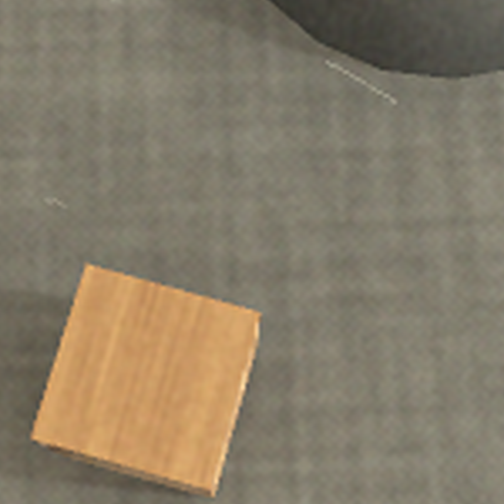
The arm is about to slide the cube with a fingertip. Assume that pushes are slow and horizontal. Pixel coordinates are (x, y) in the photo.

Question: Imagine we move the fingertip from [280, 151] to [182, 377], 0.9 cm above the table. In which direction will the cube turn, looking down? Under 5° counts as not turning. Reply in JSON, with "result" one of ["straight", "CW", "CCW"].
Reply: {"result": "CW"}
